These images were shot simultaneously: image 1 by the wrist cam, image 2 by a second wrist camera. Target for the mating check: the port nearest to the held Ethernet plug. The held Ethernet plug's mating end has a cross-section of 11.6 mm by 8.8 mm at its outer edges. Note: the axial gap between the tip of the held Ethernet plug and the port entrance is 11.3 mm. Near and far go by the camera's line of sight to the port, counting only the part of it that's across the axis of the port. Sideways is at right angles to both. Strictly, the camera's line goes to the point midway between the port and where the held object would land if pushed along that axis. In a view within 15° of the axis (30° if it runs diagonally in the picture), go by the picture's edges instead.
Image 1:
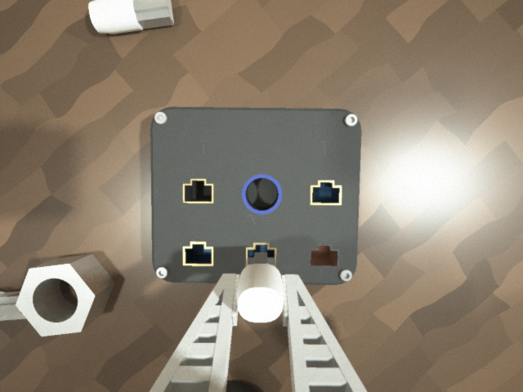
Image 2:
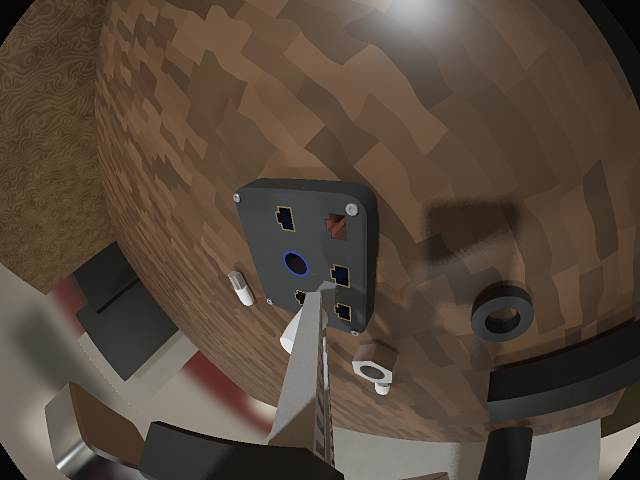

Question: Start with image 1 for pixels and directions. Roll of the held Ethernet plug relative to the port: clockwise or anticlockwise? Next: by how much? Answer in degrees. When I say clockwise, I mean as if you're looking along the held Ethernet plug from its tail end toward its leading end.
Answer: 0°
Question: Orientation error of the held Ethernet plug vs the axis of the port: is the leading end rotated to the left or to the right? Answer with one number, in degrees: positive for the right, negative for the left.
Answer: 0
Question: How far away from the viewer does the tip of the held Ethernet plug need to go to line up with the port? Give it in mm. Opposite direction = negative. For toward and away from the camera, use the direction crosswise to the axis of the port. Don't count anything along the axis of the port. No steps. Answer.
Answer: 0
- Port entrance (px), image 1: (261, 257)
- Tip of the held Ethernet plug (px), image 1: (260, 265)
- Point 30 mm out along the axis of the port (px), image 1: (260, 282)
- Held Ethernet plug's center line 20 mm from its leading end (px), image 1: (260, 284)
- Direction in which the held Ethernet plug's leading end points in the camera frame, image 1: [0.00, -0.07, 1.00]
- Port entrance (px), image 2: (341, 276)
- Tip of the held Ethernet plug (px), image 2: (332, 290)
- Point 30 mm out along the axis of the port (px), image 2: (311, 318)
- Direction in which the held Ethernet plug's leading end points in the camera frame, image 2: [0.48, -0.51, 0.71]
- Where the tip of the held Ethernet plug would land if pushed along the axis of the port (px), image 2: (342, 276)
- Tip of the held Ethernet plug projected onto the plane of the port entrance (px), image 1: (261, 257)
